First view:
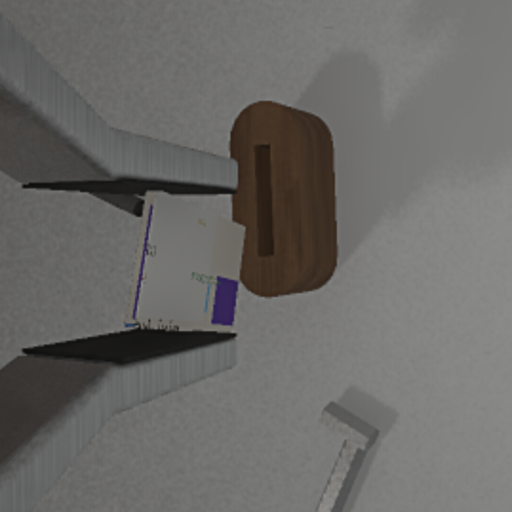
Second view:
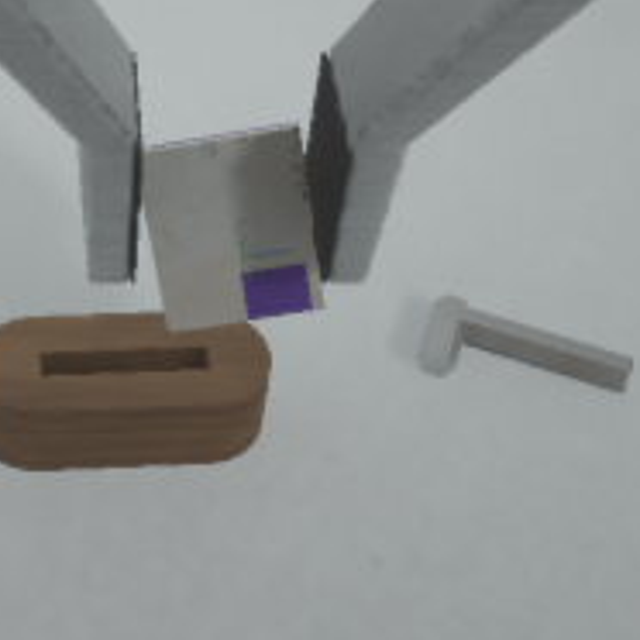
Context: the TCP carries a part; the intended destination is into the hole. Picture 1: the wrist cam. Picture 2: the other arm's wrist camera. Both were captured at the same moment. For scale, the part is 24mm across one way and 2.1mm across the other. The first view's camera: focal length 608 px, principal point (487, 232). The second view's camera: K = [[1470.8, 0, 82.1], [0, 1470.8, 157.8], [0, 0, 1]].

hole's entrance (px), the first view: (263, 200)
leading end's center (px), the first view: (234, 279)
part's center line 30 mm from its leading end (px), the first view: (148, 258)
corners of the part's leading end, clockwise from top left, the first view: (237, 226), (246, 227), (232, 334), (223, 334)
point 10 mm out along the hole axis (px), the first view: (233, 197)
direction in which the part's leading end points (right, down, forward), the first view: [0.10, 0.20, 0.97]
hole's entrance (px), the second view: (124, 360)
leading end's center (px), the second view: (245, 317)
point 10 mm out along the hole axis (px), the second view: (127, 318)
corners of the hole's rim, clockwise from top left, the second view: (40, 353), (206, 346), (210, 368), (41, 375)
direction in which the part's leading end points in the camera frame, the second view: [0.19, 0.85, 0.49]
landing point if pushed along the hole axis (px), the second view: (240, 359)
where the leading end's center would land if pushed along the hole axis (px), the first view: (264, 276)

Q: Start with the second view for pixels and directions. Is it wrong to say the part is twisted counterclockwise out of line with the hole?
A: Yes

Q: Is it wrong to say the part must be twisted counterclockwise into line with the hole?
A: No

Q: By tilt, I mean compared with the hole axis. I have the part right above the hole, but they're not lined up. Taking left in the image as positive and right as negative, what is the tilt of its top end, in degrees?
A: 13°

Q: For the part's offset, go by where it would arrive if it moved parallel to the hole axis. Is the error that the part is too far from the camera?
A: Yes

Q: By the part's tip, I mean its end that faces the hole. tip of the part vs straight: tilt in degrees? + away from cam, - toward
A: -11°
